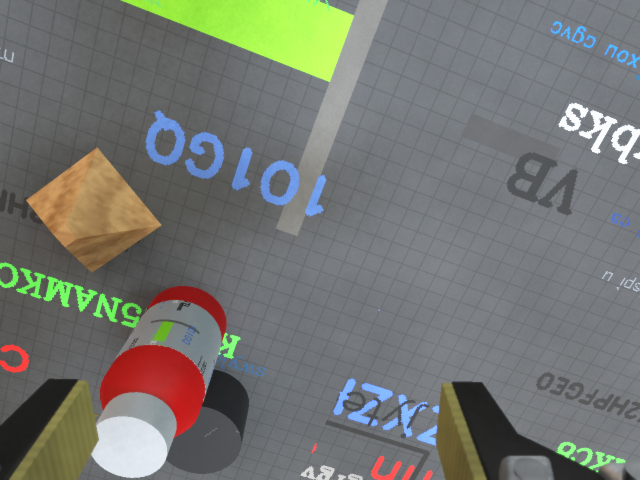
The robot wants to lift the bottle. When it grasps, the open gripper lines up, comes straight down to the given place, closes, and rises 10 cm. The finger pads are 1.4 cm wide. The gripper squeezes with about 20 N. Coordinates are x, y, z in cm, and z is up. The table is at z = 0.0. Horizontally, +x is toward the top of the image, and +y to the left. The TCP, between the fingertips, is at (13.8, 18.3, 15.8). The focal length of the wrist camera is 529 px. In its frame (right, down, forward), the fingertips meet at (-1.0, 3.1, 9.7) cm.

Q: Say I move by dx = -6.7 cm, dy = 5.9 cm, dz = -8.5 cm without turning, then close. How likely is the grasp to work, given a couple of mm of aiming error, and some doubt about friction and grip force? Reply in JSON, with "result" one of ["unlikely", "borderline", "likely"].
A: {"result": "likely"}

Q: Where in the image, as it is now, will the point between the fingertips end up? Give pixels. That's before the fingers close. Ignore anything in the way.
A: (139, 404)

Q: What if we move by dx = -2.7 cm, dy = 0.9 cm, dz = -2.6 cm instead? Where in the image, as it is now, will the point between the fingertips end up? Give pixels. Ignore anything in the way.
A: (243, 429)

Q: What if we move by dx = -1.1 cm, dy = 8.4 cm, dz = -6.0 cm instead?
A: (6, 306)

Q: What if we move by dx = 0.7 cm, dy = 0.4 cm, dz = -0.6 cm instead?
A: (246, 360)
